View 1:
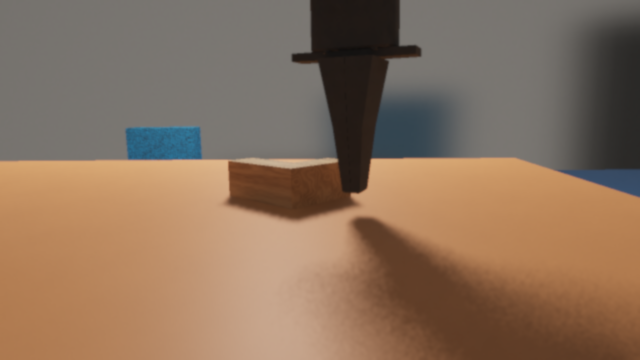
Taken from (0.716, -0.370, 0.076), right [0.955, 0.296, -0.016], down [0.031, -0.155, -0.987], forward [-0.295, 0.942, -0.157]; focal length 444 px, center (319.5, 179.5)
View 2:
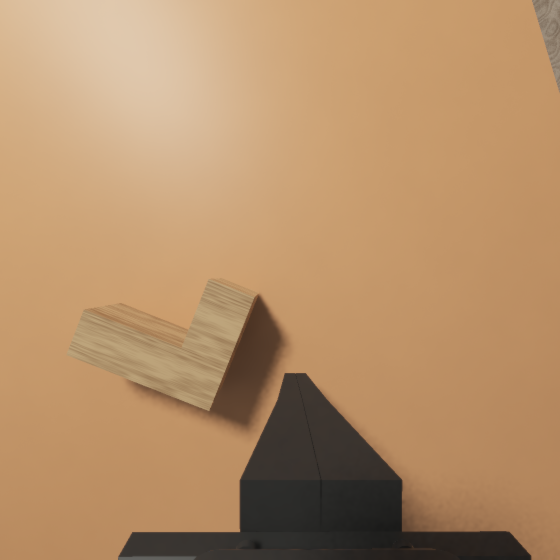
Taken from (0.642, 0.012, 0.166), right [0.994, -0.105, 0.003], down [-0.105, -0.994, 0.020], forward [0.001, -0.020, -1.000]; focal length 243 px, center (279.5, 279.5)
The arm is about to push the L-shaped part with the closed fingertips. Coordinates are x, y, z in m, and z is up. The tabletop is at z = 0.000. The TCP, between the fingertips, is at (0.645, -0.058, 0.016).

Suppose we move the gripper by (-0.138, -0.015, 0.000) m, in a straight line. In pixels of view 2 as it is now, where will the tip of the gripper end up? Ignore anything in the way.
(78, 433)

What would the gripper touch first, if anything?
The L-shaped part
